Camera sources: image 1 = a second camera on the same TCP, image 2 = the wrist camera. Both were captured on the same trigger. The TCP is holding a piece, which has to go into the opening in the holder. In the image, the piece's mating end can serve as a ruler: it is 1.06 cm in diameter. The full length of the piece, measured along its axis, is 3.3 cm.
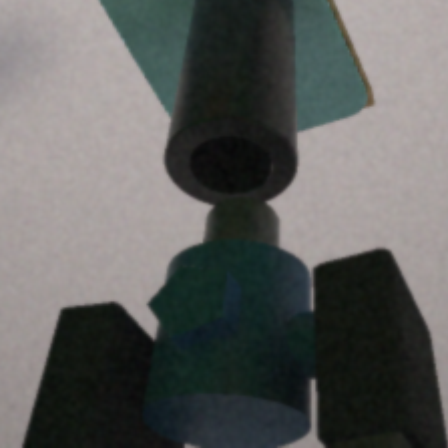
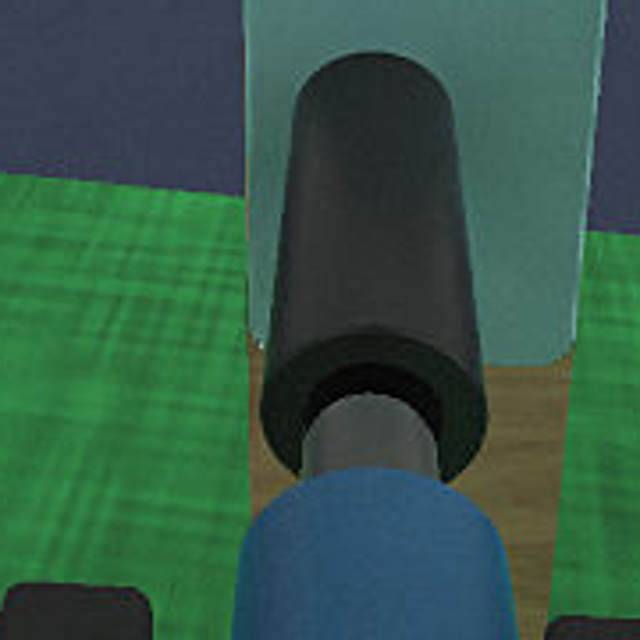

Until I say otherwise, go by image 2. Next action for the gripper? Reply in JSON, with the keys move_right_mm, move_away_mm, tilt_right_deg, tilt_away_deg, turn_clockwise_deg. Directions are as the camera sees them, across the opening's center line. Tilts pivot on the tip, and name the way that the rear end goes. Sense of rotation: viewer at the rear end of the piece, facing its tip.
{"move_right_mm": 0.4, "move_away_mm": 4.6, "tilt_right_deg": -1, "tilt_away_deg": 2, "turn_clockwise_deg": 0}
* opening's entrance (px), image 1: (230, 166)
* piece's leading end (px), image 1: (243, 217)
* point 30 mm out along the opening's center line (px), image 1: (214, 338)
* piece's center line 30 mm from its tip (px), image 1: (228, 403)
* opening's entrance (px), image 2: (373, 420)
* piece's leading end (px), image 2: (369, 441)
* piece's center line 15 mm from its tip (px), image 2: (373, 627)
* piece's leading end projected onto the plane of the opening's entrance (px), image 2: (369, 377)
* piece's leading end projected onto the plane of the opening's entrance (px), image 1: (245, 185)
